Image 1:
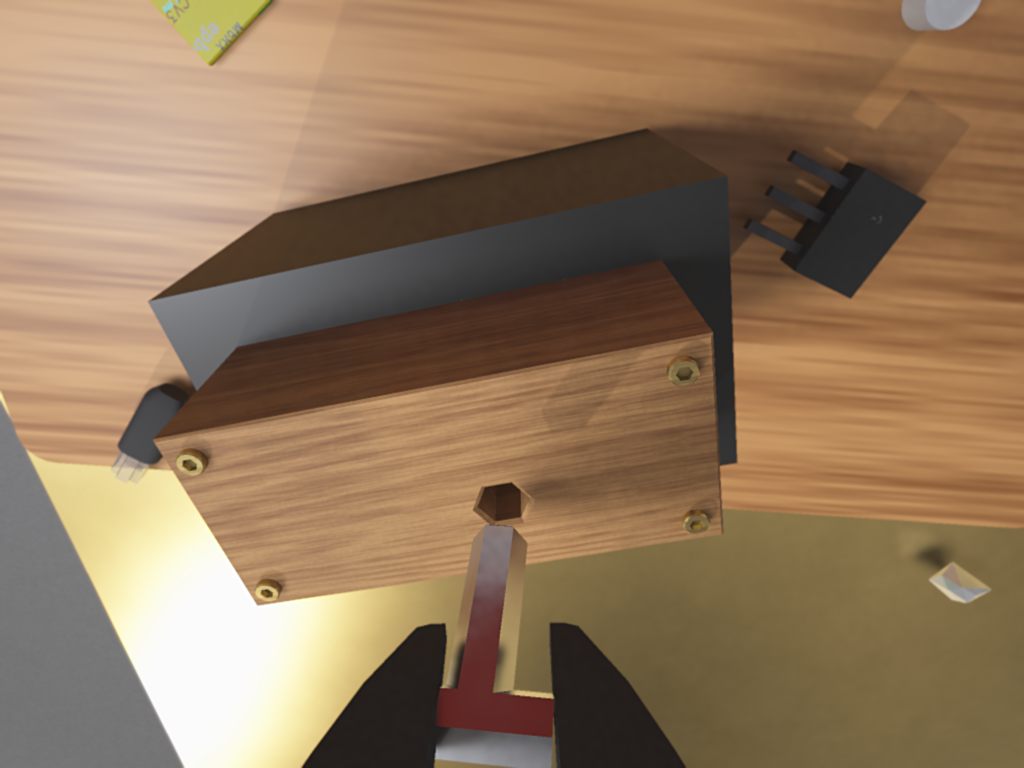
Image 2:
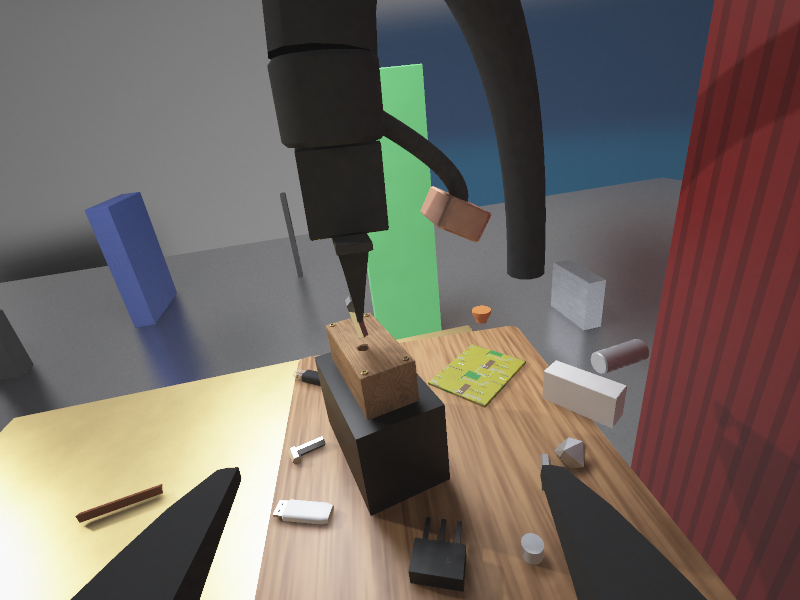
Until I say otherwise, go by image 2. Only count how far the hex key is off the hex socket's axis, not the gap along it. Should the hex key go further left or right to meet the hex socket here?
left

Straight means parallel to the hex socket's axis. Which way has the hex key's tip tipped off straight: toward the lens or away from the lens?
Toward the lens, by 5.7°.

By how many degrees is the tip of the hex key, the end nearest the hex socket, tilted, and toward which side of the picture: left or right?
9.7° to the right

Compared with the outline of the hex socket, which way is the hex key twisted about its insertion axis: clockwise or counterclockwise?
It's twisted clockwise.

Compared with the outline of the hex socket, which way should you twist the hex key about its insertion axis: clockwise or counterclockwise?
Twist it counterclockwise.
